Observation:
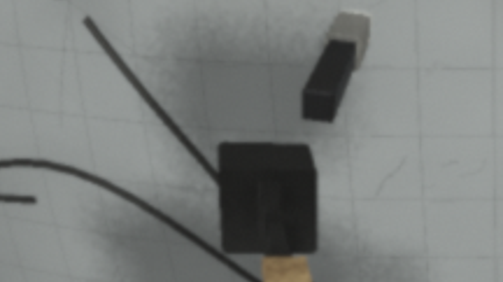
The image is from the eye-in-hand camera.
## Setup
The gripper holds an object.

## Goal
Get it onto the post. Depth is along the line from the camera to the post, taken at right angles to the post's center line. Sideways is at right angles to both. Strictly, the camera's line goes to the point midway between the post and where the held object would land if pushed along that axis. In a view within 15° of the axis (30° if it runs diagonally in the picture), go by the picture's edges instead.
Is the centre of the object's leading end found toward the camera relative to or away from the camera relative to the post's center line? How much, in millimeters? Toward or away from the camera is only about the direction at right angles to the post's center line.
Toward, 8 mm
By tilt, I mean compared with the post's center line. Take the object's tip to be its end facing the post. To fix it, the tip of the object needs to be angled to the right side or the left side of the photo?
It needs to be angled to the right side.
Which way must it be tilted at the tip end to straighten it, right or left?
right
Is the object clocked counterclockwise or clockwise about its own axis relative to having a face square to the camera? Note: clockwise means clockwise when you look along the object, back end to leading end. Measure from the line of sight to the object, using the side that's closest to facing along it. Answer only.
Clockwise
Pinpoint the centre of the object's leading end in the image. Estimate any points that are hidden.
[264, 183]
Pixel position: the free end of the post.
[317, 107]
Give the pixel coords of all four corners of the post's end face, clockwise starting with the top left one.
[304, 92], [331, 96], [330, 121], [303, 117]
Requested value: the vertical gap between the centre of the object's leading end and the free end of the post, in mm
61 mm
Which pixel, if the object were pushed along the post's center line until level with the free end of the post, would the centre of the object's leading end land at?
[316, 78]
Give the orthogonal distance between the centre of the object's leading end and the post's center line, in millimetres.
9 mm
